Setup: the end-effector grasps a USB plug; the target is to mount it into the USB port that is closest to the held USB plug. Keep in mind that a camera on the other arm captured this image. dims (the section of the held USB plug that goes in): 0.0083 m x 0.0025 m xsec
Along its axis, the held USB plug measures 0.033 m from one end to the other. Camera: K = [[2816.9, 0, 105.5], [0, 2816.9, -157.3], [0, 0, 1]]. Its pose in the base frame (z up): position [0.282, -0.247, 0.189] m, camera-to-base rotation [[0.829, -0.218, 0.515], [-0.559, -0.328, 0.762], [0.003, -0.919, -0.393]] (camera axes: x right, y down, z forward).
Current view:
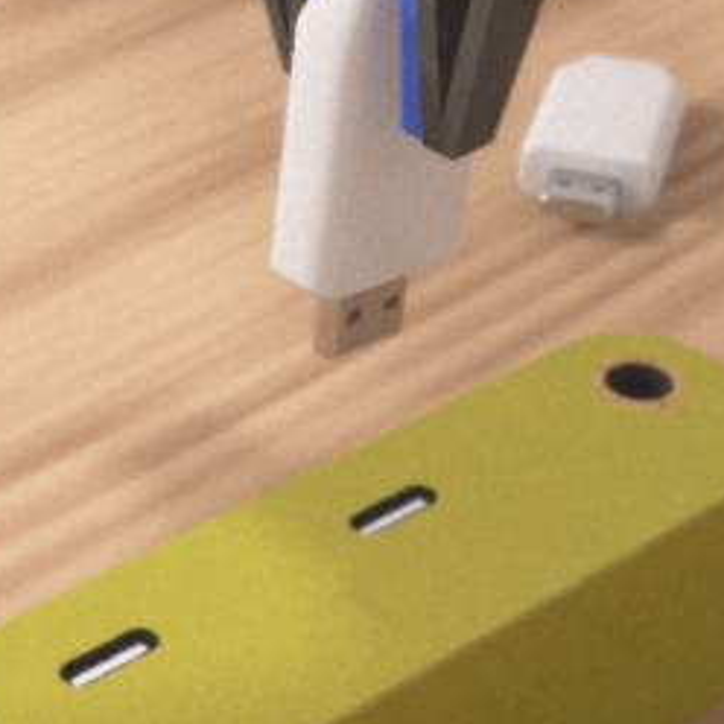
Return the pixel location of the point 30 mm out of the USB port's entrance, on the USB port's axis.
x=410, y=181
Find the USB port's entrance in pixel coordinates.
x=393, y=509
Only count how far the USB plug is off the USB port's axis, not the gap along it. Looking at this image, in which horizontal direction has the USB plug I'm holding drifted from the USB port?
To the left.
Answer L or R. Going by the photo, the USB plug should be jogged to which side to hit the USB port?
R
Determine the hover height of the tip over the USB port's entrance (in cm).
2.11 cm
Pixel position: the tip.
x=356, y=340
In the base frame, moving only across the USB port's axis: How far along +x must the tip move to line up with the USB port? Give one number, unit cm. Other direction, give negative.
0.82
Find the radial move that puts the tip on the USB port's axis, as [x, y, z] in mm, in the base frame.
[8.2, 4.3, 0.0]
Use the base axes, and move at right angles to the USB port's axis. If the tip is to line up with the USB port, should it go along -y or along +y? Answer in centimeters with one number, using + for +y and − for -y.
0.43
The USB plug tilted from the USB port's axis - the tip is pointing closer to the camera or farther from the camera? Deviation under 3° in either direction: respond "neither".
neither
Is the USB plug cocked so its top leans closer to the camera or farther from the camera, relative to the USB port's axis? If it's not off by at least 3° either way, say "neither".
neither
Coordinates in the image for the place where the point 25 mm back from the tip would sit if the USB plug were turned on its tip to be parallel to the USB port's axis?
x=369, y=40
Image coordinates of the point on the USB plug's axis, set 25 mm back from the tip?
x=393, y=37
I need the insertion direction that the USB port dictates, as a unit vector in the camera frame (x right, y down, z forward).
[0.00, 0.92, 0.39]
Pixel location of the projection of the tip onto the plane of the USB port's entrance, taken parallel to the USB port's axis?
x=346, y=573
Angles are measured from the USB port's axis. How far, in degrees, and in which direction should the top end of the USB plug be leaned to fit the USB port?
4° to the left
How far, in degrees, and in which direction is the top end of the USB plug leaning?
4° to the right
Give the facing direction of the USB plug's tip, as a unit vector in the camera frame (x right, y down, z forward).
[-0.07, 0.93, 0.37]
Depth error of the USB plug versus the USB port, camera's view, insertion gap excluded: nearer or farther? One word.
nearer
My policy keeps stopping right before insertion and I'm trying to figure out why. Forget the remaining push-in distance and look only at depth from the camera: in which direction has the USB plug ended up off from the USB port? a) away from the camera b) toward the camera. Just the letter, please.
b
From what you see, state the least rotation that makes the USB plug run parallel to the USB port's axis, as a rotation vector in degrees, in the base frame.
[-1, -4, 0]
